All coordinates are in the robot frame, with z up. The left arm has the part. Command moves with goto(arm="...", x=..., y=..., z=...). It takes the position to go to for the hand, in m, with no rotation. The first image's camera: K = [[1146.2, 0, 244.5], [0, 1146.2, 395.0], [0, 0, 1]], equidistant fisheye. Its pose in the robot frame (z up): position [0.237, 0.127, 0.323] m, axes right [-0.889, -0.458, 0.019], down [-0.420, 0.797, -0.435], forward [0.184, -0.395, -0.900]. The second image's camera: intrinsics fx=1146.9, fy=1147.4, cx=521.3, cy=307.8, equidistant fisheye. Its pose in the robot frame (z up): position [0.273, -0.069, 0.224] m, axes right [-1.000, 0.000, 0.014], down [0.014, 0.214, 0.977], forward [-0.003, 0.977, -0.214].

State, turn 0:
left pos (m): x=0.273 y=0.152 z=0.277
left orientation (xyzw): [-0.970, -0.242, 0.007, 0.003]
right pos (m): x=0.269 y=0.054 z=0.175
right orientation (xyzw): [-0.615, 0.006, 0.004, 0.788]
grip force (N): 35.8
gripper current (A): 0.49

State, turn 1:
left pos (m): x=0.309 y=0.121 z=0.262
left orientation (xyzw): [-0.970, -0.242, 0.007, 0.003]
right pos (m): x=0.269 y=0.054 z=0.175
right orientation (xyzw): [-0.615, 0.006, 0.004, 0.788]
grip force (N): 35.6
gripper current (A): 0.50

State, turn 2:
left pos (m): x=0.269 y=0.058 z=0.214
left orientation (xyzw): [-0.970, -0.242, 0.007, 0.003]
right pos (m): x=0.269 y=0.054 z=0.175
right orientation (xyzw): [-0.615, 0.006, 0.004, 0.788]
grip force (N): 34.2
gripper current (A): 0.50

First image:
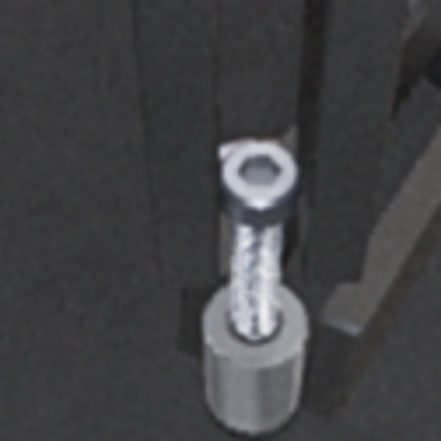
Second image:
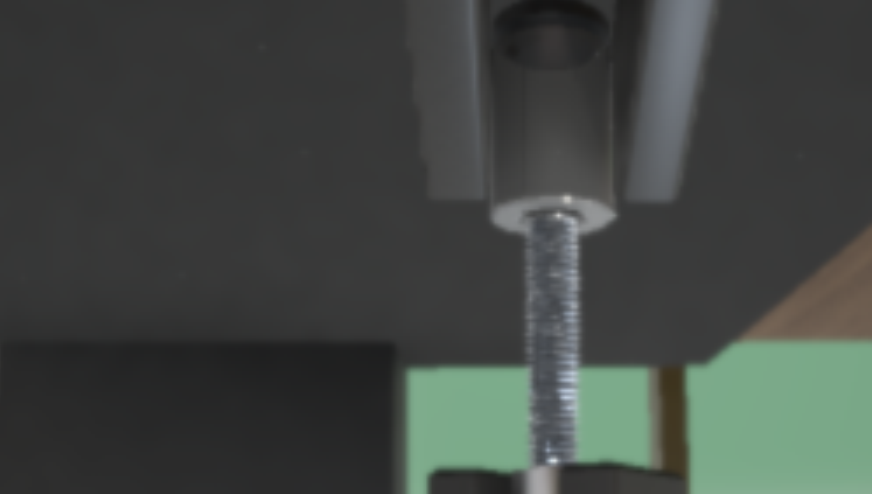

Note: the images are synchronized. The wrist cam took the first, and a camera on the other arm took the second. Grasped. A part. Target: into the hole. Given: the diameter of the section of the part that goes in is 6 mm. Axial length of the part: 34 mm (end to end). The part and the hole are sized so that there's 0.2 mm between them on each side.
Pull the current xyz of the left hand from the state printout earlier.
x=0.269 y=0.058 z=0.214

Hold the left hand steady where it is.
goto(arm="left", x=0.269, y=0.058, z=0.214)

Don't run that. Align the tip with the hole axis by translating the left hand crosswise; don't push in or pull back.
goto(arm="left", x=0.269, y=0.058, z=0.214)
